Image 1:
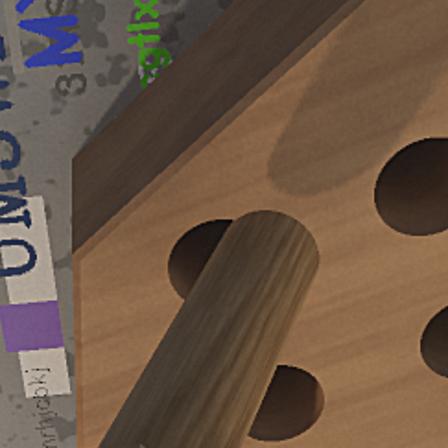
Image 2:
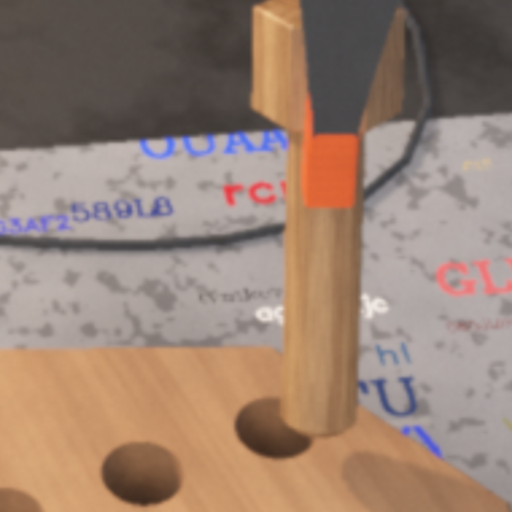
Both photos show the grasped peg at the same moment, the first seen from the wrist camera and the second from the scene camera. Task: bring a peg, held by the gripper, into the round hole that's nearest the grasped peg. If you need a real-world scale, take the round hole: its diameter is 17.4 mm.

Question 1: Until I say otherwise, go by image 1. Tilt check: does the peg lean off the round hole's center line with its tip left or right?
Right

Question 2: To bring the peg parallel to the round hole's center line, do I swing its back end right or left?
Right

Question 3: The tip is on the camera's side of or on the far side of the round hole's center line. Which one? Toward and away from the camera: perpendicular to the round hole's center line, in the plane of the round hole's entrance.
Camera's side
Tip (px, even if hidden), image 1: (272, 250)
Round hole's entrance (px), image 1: (219, 265)
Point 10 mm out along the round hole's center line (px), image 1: (226, 296)
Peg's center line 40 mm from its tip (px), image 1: (200, 392)
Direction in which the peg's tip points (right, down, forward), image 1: [0.36, -0.56, 0.74]
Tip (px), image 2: (319, 424)
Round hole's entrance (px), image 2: (275, 427)
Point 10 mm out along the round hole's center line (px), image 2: (279, 396)
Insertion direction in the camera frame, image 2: [0.01, 0.78, 0.62]
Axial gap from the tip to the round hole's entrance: 8.8 mm
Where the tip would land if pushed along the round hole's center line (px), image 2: (315, 452)
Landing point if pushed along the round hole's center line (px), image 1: (264, 223)

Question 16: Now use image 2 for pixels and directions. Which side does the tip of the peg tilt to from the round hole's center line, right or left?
Right
